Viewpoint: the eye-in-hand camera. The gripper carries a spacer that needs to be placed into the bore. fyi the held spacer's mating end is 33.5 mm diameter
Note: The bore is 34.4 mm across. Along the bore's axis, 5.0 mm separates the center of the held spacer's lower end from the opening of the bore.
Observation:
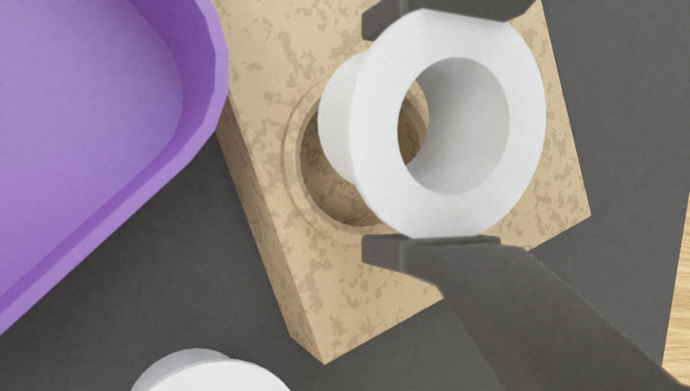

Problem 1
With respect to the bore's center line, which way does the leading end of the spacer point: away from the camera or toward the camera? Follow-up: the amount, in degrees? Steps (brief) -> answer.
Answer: Leading end at (382, 120)
20 mm back along its center line: (429, 125)
If it were straight, that would be at (431, 112)
The difference has a component of 2.4 px toward the camera
At about 4.04 px/mm, that's 2.4 / 4.04 = 0.6 mm
Its rear end leans asin(0.6 / 20) = 2° that way, so its leading end points away from the camera
Answer: Away, 2°
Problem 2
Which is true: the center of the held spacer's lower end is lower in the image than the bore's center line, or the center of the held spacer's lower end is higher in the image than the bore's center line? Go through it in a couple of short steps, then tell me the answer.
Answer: Leading end at (382, 120), bore at (367, 158)
Gap along the axis ≈ 5.0 mm
Pushed straight in, it lands at (372, 122)
Its miss has a component of 35.0 px up in the image
Scale that way ≈ 4.06 px/mm
Offset = 35.0 / 4.06 = 8.6 mm
Answer: Higher
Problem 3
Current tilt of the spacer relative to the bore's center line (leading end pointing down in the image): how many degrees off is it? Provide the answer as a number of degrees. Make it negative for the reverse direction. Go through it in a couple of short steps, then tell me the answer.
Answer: Leading end at (382, 120)
20 mm back along its center line: (429, 125)
If it were straight, that would be at (431, 112)
The difference has a component of 12.6 px down in the image
At about 4.91 px/mm, that's 12.6 / 4.91 = 2.6 mm
Its rear end leans asin(2.6 / 20) = 7° that way, so its leading end points up in the image
Answer: -7
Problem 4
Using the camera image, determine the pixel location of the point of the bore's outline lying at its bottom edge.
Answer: (375, 226)
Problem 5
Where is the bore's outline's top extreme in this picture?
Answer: (360, 88)
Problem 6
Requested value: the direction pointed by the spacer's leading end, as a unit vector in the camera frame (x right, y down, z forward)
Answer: [-0.42, -0.17, 0.89]
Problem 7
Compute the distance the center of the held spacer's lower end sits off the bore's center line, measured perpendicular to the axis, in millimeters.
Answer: 9.0 mm
